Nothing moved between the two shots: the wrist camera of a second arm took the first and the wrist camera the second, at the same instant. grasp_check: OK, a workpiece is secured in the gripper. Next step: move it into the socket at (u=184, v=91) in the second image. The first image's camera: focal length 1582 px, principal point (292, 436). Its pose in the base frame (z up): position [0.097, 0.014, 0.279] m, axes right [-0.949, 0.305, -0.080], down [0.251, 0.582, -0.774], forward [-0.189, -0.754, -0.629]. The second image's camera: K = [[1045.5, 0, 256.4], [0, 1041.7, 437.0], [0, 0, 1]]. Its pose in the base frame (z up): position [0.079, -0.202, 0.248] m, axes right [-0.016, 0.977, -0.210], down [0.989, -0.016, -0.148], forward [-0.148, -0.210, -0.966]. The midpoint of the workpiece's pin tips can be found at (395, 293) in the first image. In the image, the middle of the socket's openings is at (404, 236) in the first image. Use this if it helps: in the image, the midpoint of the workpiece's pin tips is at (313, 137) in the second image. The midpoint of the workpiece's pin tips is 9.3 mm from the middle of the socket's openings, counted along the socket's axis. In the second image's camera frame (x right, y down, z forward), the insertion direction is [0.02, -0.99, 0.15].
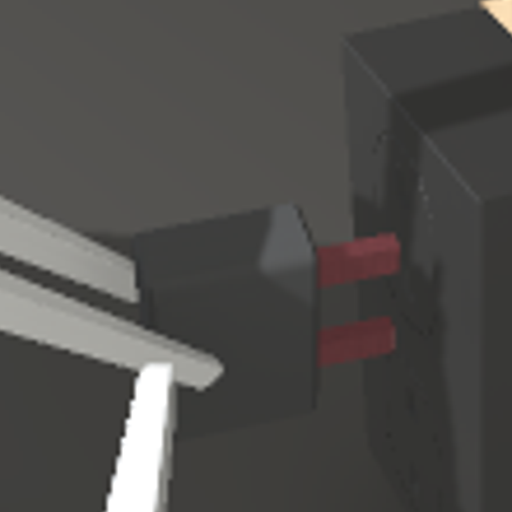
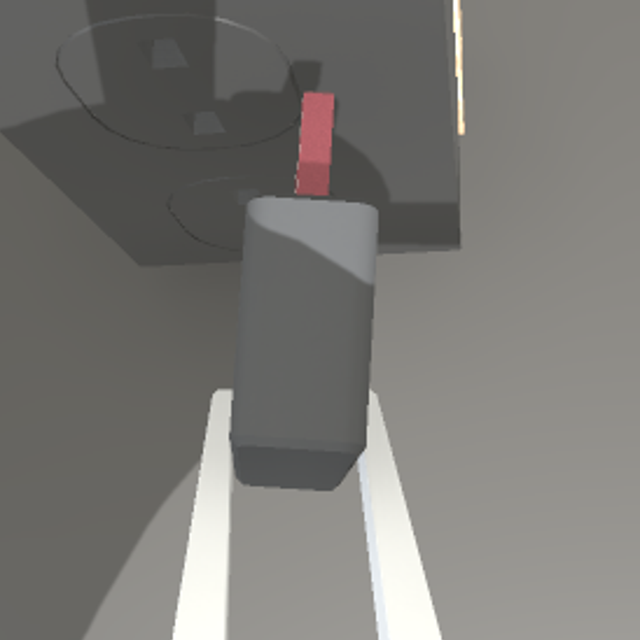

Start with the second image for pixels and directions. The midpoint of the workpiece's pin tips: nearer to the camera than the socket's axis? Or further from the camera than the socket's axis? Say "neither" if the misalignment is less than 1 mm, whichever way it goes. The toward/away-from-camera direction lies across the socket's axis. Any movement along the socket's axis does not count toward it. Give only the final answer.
Nearer
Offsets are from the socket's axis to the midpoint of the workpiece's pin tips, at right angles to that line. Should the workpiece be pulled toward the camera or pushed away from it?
pushed
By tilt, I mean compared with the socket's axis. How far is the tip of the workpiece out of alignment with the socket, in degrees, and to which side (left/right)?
3 degrees, right
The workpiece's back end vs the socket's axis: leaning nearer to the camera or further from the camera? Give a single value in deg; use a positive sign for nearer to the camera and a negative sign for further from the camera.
0
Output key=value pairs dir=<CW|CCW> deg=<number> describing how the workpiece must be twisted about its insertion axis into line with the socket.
dir=CCW deg=12
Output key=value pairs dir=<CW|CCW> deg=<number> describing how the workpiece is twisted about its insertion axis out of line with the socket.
dir=CW deg=12
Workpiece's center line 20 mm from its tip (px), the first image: (294, 314)
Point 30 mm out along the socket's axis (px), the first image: (262, 270)
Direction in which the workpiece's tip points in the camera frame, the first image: [0.96, -0.21, 0.16]
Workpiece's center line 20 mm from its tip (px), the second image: (304, 271)
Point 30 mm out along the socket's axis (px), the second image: (179, 284)
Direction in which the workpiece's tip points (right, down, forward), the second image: [0.07, -0.99, 0.16]
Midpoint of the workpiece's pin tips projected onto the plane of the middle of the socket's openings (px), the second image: (313, 77)
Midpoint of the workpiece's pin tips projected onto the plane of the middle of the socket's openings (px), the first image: (440, 282)
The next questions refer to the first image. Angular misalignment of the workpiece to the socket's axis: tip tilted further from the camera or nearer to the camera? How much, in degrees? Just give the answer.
2 degrees nearer
